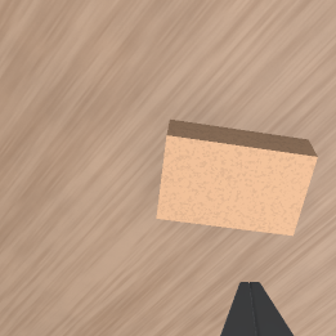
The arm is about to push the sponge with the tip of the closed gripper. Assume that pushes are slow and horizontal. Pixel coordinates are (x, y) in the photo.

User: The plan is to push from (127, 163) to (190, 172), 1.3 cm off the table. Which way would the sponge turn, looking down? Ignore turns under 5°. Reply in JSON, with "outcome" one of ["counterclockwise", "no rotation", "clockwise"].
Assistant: {"outcome": "no rotation"}
